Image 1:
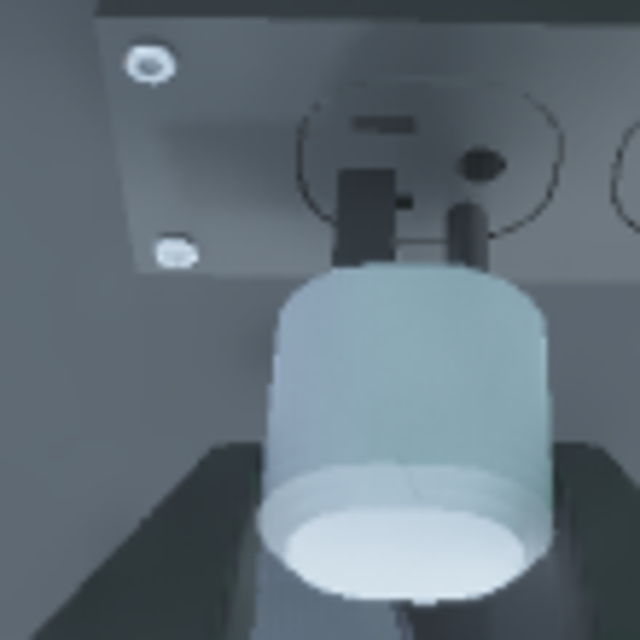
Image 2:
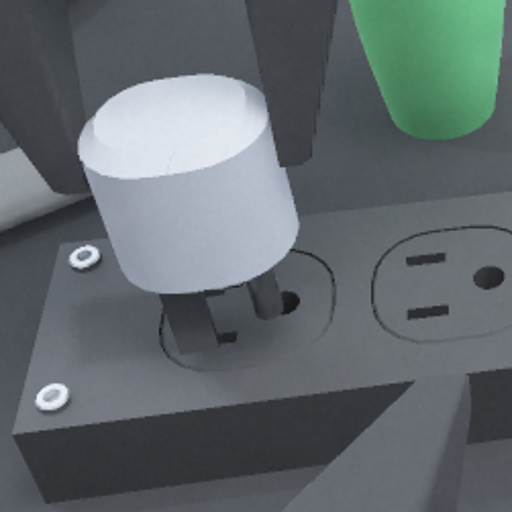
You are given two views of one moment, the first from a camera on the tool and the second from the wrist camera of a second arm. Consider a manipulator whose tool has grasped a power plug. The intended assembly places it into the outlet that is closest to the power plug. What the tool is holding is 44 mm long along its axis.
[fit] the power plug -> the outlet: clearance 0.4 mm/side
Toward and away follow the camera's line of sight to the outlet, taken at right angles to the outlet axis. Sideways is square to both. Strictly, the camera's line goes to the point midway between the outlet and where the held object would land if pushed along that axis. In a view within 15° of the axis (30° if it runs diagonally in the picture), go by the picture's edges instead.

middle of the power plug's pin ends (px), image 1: (414, 212)
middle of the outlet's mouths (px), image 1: (428, 165)
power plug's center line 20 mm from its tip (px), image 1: (410, 352)
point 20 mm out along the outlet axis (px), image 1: (430, 308)
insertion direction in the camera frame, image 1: [0.00, -0.72, 0.70]
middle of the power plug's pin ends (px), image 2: (234, 317)
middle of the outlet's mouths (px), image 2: (248, 307)
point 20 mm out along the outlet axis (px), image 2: (225, 225)
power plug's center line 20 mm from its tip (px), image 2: (207, 230)
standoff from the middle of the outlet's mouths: 3.0 mm
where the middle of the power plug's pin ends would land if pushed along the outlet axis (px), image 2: (238, 329)
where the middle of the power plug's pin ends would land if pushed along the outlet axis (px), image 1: (414, 192)

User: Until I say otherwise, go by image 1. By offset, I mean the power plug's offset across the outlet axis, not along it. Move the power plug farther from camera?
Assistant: No

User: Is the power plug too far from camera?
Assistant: Yes

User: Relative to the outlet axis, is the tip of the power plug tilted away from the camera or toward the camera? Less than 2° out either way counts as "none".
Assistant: away

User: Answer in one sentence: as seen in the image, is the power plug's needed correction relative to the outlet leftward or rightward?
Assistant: Its needed correction is rightward.

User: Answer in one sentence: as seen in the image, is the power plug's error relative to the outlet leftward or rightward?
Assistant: Its error is leftward.

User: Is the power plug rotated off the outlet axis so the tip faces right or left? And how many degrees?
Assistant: right, 1.3°
